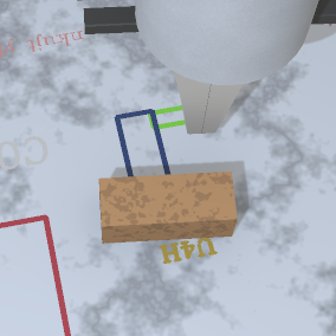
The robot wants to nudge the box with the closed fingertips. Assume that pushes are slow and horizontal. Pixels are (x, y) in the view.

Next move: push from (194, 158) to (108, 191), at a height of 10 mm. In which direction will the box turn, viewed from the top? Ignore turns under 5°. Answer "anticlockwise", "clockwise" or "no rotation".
anticlockwise
